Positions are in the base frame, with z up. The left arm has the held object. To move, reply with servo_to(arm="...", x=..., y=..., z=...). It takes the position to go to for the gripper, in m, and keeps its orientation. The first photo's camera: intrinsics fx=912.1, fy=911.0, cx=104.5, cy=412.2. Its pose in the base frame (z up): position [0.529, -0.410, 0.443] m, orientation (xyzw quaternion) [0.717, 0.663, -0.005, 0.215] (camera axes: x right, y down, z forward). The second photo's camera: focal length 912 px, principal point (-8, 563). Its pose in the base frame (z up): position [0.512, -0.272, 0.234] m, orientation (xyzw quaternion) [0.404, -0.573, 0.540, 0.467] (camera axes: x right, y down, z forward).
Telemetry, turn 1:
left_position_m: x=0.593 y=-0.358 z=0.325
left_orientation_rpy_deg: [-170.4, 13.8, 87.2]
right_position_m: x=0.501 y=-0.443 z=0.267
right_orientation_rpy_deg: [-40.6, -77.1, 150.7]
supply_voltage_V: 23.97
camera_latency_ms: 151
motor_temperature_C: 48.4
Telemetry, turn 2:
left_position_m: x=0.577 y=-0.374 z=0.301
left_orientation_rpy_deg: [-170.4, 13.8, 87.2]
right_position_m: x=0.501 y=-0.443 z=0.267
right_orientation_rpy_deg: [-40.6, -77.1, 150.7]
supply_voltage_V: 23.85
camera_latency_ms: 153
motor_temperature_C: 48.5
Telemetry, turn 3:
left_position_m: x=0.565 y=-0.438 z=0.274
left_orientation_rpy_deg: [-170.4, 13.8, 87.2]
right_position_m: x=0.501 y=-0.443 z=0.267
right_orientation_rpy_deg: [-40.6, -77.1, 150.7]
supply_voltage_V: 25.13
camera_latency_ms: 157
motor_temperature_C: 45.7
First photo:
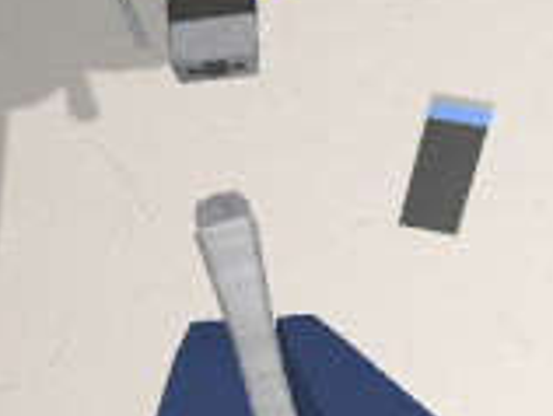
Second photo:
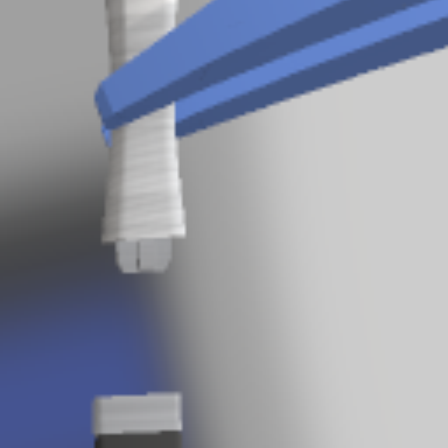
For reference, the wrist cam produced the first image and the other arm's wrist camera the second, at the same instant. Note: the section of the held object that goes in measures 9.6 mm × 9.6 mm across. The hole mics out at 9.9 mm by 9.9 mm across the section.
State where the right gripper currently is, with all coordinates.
x=0.501 y=-0.443 z=0.267

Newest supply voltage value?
25.13 V

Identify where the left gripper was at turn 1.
x=0.593 y=-0.358 z=0.325
